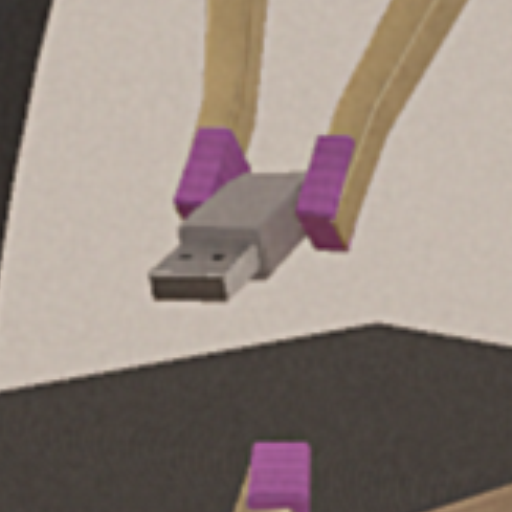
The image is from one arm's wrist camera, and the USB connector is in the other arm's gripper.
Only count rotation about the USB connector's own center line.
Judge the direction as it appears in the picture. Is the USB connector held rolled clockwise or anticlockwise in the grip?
Anticlockwise

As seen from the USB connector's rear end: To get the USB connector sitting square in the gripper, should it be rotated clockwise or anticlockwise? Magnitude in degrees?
5 degrees anticlockwise

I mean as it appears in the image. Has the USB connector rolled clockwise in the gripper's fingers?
No

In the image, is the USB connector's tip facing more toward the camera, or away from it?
Toward

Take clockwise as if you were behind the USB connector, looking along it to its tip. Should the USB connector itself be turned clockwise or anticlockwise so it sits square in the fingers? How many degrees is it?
5 degrees anticlockwise
